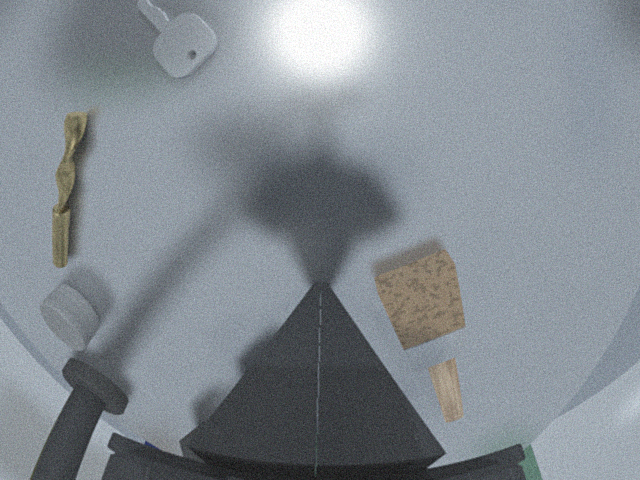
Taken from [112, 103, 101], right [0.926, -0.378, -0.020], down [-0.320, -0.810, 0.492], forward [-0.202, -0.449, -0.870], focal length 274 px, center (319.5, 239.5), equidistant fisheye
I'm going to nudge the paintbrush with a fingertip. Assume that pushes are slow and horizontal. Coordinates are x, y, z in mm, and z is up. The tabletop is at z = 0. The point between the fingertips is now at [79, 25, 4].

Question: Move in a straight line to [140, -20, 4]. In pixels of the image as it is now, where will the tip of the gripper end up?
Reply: [454, 317]

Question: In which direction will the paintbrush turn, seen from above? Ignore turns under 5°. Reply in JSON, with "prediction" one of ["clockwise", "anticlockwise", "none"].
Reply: {"prediction": "clockwise"}
